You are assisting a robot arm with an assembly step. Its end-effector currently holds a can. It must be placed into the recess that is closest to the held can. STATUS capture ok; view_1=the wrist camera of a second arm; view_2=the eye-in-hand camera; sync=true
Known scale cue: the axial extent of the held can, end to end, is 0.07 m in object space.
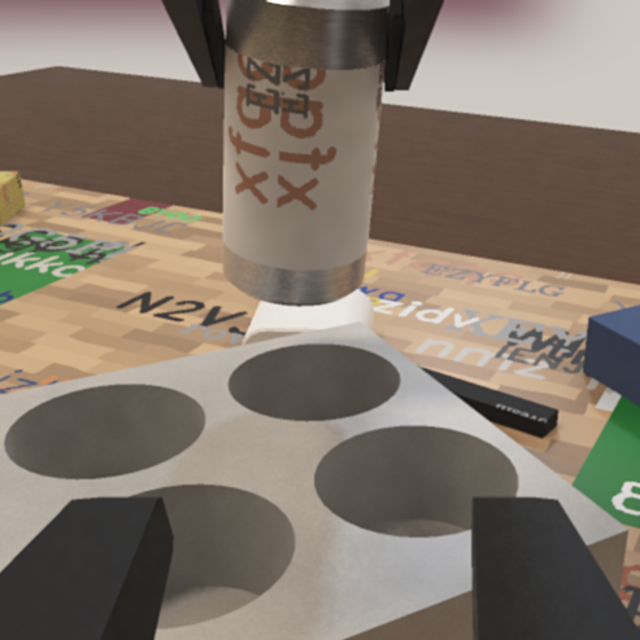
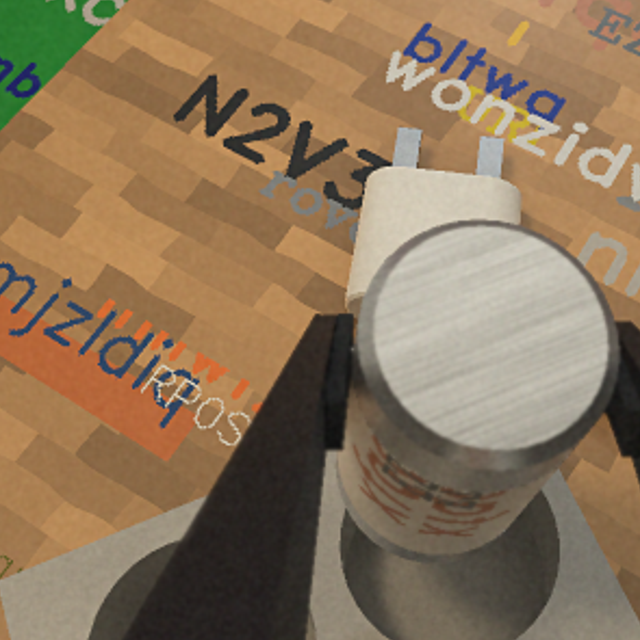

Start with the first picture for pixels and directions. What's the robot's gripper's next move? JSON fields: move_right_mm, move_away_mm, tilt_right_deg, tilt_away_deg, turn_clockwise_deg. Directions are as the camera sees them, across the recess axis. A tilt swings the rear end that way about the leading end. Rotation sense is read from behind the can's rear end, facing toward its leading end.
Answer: {"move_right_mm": 4.5, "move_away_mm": -6.7, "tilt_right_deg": -5, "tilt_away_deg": 5, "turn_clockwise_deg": 0}
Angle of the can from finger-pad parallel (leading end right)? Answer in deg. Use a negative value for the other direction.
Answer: -5
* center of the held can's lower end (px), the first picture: (293, 278)
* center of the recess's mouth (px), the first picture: (315, 379)
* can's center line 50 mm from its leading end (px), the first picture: (305, 76)
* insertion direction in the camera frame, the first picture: [-0.03, 0.90, 0.43]
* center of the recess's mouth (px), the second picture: (449, 542)
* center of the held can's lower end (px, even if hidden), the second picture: (429, 466)
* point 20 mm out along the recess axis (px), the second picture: (454, 511)
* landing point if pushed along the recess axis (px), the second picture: (426, 509)
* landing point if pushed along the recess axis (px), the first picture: (297, 368)
